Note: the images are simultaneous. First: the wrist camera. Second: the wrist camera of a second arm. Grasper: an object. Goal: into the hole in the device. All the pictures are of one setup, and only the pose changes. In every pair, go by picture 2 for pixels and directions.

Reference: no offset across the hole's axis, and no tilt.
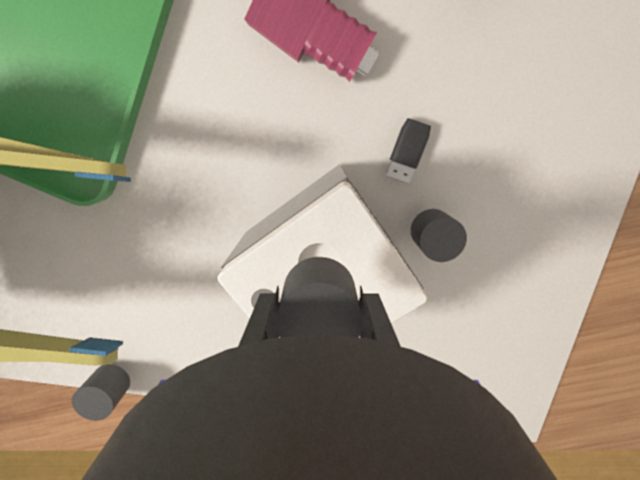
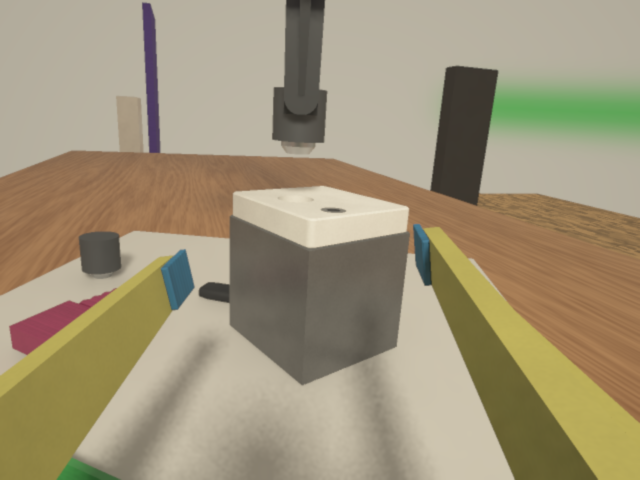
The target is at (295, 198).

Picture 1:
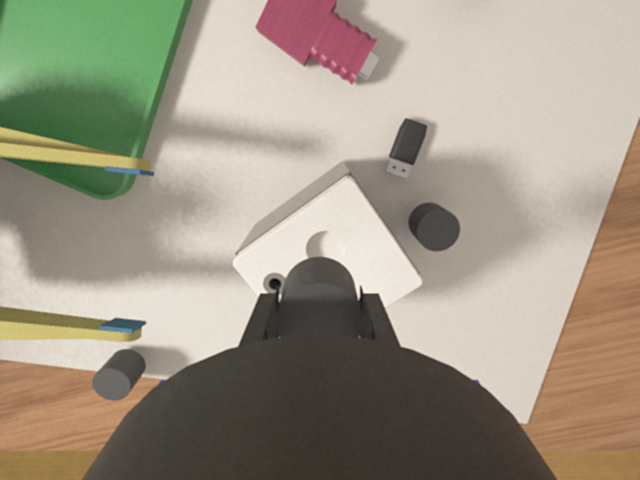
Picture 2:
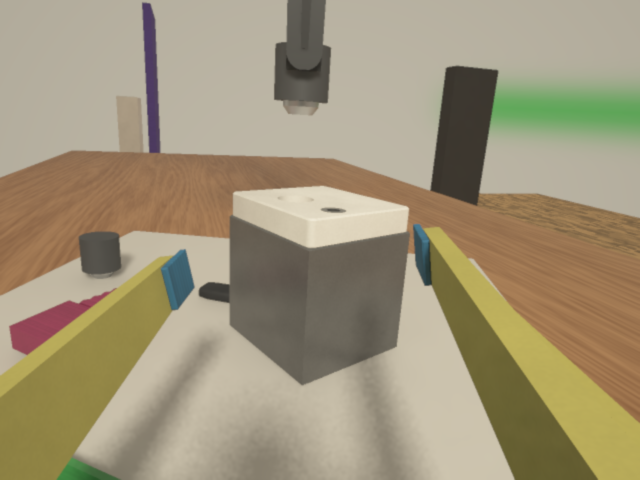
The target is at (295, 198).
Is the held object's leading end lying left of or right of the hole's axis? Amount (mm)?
right, 0.4 mm
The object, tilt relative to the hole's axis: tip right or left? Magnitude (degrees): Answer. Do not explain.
0°
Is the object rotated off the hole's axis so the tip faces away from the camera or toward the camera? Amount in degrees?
0°
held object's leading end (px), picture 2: (300, 114)
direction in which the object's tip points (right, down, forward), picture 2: [-0.06, 0.96, 0.27]

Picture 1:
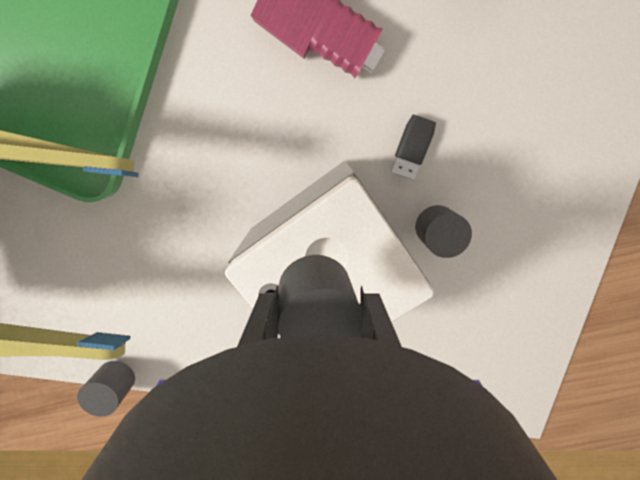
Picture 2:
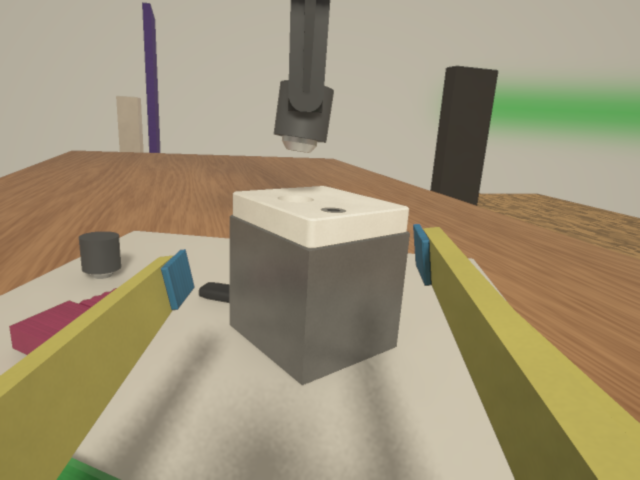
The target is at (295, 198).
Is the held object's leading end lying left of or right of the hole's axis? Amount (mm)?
right, 0.2 mm
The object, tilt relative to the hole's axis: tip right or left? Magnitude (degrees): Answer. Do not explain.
left, 6°
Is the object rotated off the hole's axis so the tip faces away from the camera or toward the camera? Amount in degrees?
toward, 6°
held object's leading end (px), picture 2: (298, 151)
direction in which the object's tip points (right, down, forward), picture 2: [-0.15, 0.97, 0.17]

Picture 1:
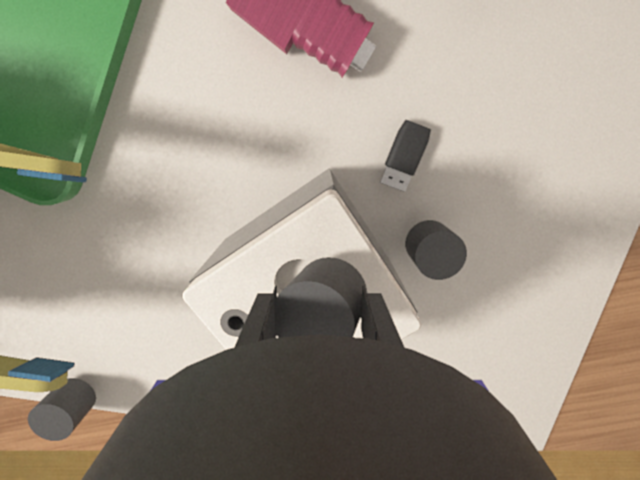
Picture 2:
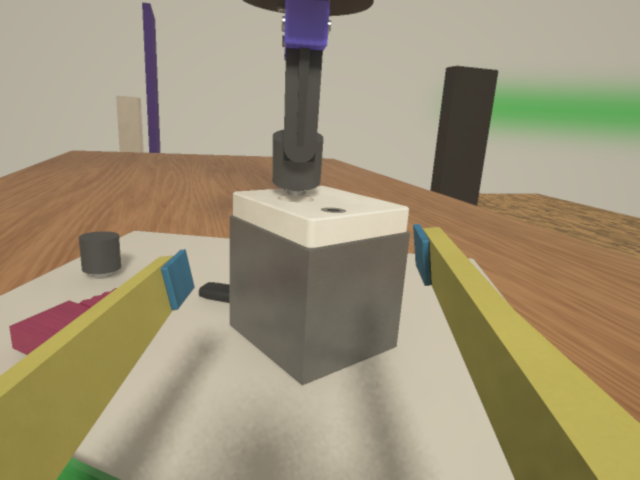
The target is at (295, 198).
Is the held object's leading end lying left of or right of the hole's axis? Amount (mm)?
0.0 mm
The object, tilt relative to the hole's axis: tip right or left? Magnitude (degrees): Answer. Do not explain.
0°
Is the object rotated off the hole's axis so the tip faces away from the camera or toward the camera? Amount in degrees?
away, 16°
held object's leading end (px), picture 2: (296, 191)
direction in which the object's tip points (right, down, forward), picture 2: [-0.06, 0.85, 0.52]

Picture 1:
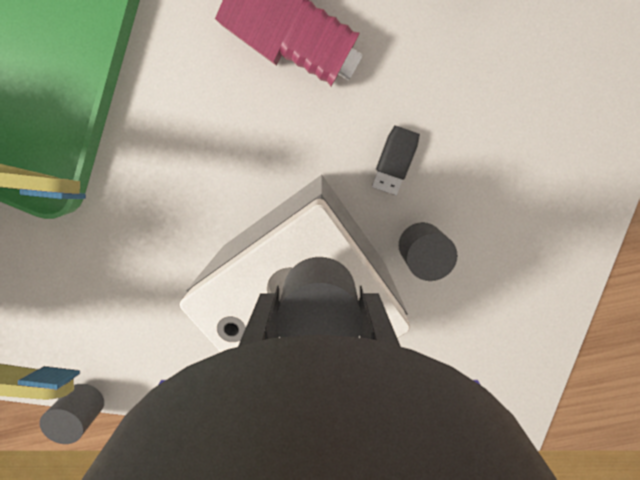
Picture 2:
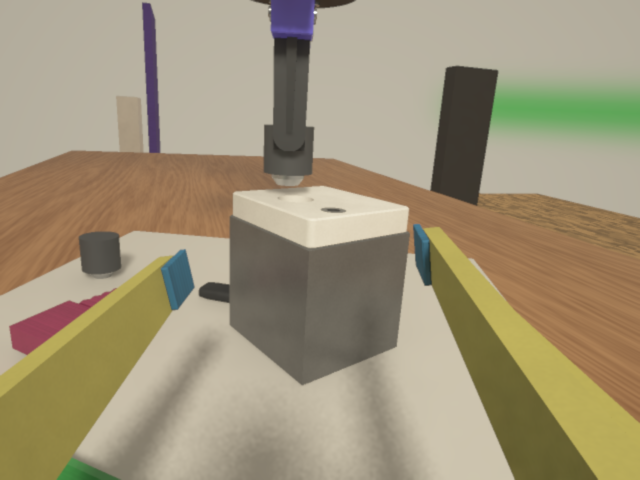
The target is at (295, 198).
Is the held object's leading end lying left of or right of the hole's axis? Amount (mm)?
left, 4.5 mm
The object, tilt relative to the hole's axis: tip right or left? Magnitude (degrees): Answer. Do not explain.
0°
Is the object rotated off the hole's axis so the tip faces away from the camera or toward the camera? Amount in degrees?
toward, 1°
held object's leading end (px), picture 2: (287, 184)
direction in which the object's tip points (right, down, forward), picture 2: [-0.05, 0.96, 0.26]
